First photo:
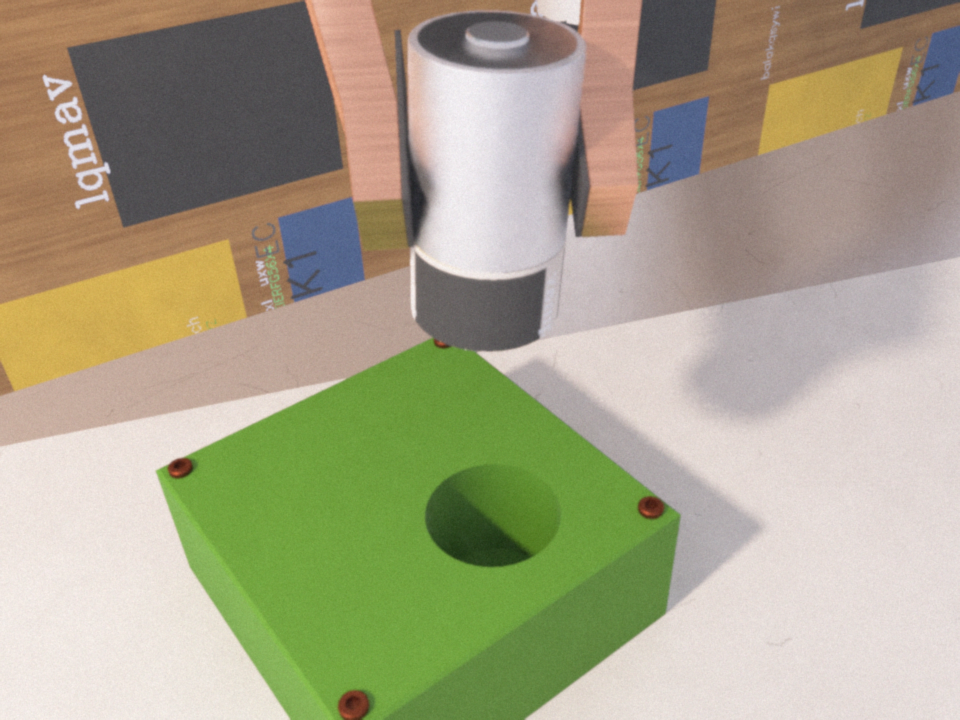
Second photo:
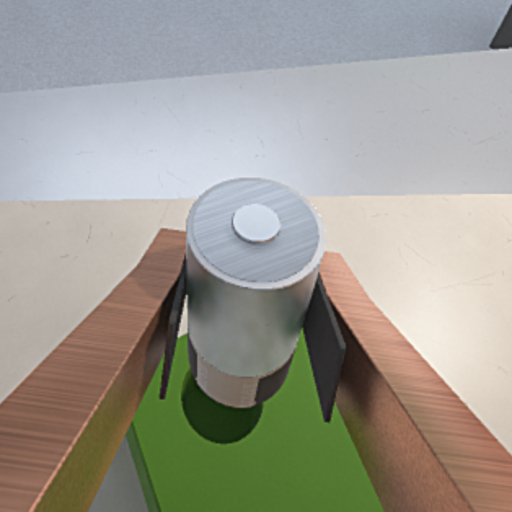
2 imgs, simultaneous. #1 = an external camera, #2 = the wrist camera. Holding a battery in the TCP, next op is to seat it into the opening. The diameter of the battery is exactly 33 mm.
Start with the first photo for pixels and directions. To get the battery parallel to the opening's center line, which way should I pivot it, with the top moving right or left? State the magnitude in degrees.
4° left
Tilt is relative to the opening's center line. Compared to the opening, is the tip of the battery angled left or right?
Left.
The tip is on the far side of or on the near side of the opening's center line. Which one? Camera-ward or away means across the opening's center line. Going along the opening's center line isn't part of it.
Far side
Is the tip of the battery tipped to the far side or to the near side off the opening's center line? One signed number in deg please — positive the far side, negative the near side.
0
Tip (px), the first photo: [484, 308]
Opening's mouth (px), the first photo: [492, 512]
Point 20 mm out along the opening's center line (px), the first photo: [490, 457]
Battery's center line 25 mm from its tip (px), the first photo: [489, 210]
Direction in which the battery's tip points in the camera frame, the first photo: [-0.04, 0.78, 0.62]
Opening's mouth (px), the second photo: [222, 393]
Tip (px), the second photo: [239, 349]
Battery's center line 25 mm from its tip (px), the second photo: [244, 307]
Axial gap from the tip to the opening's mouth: 58.5 mm
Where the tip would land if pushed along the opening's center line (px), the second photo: [220, 418]
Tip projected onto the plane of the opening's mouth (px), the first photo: [491, 487]
